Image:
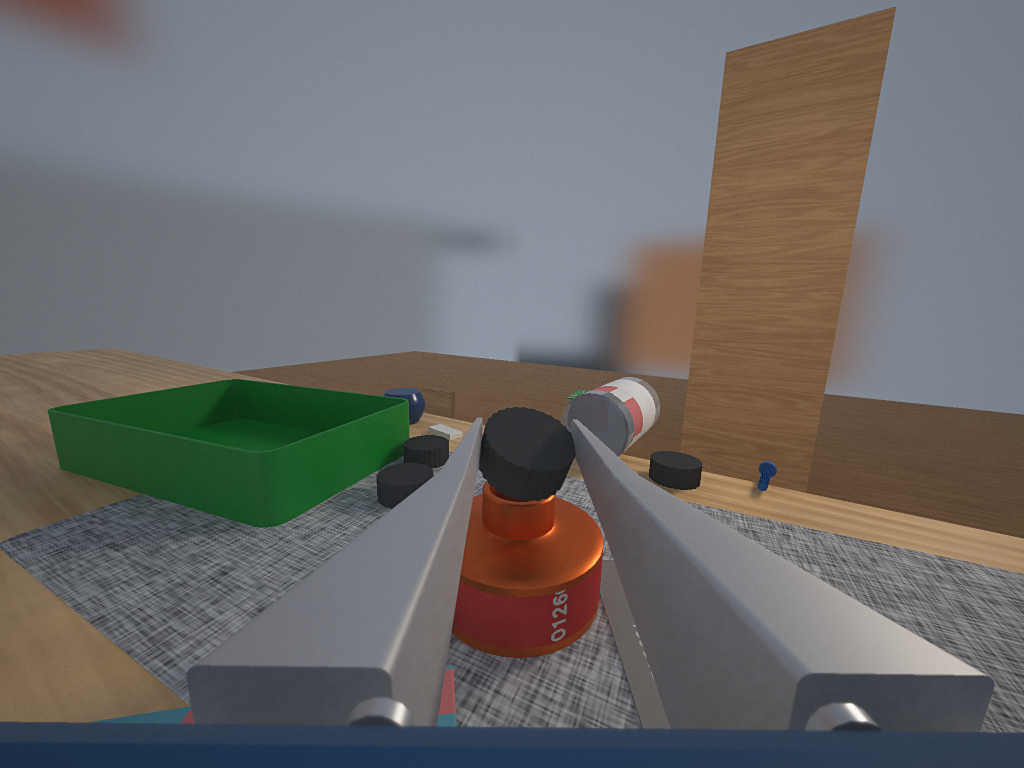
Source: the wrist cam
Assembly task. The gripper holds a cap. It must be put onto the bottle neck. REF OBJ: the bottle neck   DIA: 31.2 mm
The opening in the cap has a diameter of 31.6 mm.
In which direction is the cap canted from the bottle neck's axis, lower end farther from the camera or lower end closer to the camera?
Farther
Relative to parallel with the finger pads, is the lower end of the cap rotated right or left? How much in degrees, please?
12° left
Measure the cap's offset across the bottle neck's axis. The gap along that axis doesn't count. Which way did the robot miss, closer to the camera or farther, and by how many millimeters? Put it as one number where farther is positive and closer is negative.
-7.9 mm
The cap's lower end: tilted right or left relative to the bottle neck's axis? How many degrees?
13° left
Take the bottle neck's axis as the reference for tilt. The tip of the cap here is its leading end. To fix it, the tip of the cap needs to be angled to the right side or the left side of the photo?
It needs to be angled to the right side.
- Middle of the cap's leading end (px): (521, 465)
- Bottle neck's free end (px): (519, 487)
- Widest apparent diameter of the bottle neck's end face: 71 px
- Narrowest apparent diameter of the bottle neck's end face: 32 px
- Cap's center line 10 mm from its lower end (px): (527, 446)
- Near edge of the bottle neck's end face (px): (518, 504)
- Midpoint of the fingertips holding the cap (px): (526, 430)
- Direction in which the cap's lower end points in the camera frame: [-0.23, 0.82, 0.53]
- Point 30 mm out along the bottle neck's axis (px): (521, 418)
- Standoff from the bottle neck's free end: 13.3 mm
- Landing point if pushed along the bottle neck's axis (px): (520, 496)
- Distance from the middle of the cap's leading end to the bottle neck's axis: 7.9 mm
